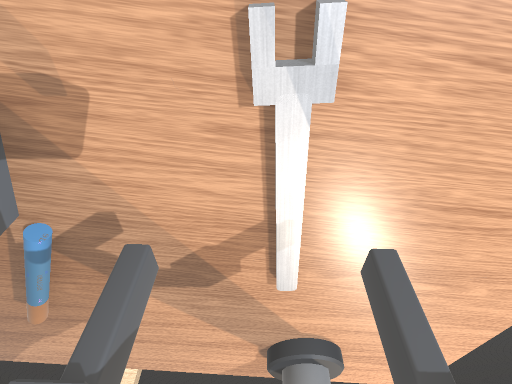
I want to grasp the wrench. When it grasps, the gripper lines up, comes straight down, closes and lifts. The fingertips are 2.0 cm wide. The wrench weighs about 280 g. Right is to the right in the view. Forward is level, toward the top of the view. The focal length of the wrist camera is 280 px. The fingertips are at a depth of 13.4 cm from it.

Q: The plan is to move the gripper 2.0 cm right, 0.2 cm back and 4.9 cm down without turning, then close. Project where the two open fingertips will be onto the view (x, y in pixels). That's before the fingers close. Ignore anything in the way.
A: (211, 193) and (373, 196)

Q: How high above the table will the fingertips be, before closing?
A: 0.2 cm

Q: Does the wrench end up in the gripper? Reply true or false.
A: true

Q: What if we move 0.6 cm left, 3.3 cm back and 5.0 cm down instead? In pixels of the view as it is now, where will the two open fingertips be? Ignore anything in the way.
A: (178, 225) and (323, 228)

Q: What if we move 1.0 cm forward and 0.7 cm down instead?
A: (155, 230) and (365, 234)
